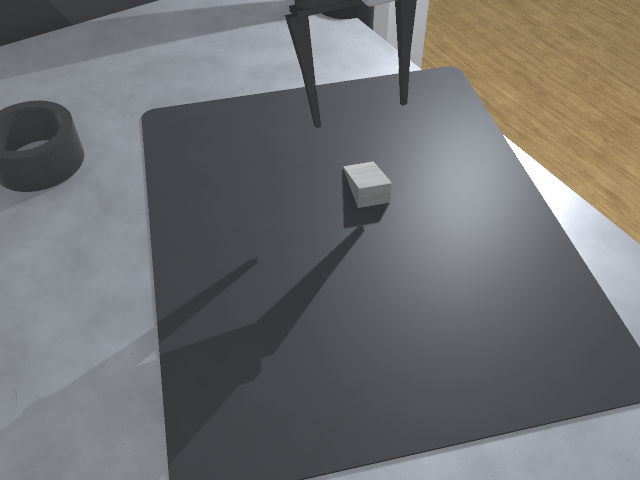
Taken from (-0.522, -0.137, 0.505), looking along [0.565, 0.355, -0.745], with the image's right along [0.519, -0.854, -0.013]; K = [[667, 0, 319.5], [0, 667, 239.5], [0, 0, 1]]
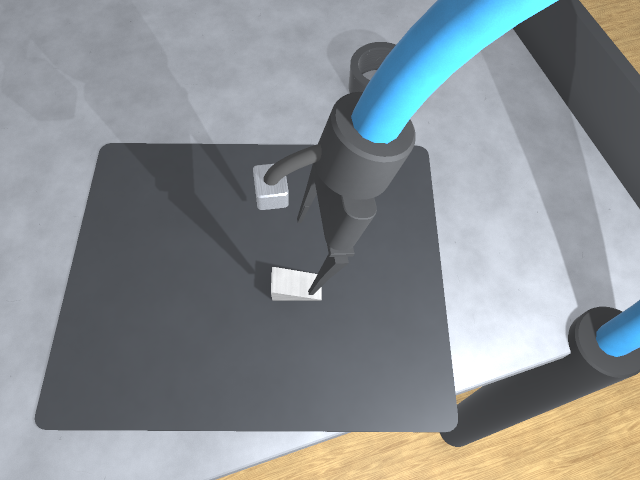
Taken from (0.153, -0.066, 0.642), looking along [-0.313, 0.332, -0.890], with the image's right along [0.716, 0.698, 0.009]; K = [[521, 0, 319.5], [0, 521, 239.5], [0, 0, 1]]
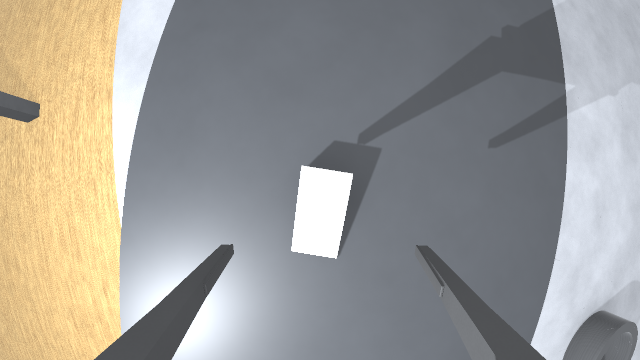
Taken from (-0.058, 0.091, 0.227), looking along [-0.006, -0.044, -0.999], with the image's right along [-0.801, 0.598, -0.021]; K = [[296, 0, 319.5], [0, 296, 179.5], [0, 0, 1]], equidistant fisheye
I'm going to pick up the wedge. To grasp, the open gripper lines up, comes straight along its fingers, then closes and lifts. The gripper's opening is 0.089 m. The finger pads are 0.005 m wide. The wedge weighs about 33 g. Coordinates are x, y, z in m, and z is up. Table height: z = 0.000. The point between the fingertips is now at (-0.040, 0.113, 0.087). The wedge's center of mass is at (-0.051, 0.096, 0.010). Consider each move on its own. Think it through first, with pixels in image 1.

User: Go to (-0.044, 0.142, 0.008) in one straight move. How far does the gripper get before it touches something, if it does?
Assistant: Path of the gripper's tip: (361, 115) to (334, 166)
Height above the table: 0.087 m to 0.008 m
Nothing is in the way.
Answer: All the way

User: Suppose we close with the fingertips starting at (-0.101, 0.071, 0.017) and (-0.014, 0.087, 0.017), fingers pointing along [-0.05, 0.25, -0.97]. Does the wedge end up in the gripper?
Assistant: Open fingertips: (366, 216) and (391, 161)
Their height above the table: 0.017 m
Way in: clear.
The fingers overlap it by 0.012 m from their tips.
They meet a corner or a slope.
That's too steep for friction to hold.
Answer: No

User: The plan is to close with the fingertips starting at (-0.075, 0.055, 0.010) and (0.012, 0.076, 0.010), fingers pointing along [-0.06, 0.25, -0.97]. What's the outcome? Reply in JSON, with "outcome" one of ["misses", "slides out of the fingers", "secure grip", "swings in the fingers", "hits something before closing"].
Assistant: Open fingertips: (392, 210) and (410, 156)
Their height above the table: 0.010 m
Way in: clear.
Between the pads: nothing. They close 0.005 m to the side of it.
Answer: {"outcome": "misses"}
